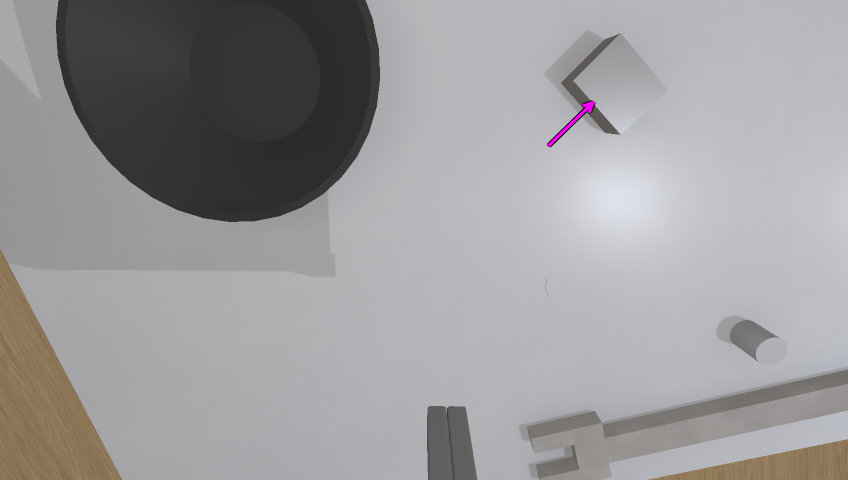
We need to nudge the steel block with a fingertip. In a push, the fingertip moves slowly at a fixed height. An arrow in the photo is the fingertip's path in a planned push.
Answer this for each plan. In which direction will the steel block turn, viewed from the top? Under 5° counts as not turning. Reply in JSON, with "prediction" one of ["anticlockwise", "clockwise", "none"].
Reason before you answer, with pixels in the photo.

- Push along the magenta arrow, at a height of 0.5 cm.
Center of mass: (612, 86)
Path: (549, 144) to (592, 102)
The line of the push goes through the center of mass.
That leaves almost no lever to turn it.
Answer: {"prediction": "none"}
